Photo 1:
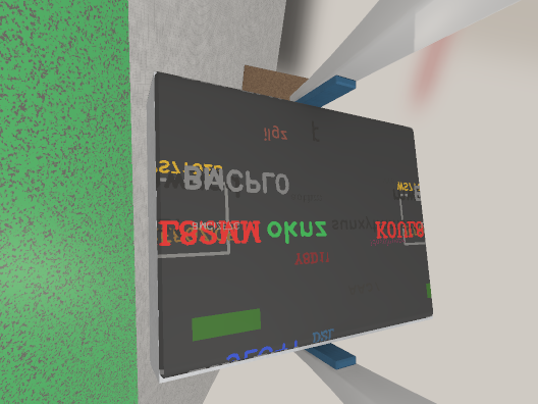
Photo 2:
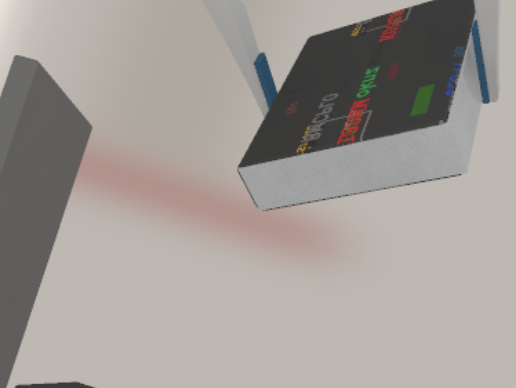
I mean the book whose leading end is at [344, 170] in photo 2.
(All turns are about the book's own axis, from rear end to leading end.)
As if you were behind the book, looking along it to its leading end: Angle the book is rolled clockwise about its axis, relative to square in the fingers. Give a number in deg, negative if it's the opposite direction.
7
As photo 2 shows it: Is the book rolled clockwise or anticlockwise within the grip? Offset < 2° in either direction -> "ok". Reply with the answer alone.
Anticlockwise
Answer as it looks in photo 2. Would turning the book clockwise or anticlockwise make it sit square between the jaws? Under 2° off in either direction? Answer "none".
Clockwise
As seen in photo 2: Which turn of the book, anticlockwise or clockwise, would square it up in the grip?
Clockwise
